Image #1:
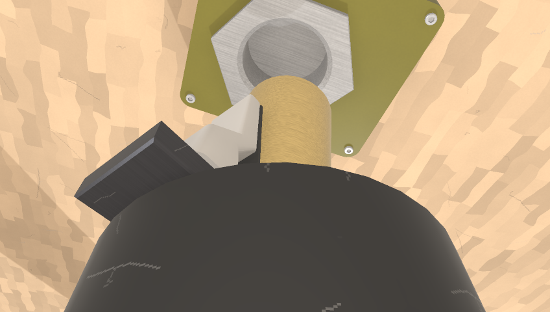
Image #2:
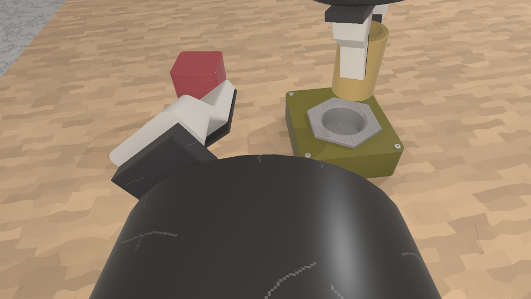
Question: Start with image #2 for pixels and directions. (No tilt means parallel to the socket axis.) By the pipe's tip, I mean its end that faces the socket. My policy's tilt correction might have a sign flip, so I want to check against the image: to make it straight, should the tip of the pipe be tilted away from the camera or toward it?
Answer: The tip should be tilted toward the camera.
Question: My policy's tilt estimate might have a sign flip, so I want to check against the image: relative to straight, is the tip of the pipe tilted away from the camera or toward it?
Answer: The tip is tilted away from the camera.
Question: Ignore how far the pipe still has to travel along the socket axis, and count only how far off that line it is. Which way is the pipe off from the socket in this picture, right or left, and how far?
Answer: Right, 2.5 mm
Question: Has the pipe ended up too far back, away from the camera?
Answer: Yes
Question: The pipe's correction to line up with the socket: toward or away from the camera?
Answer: Toward
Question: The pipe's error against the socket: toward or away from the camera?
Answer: Away
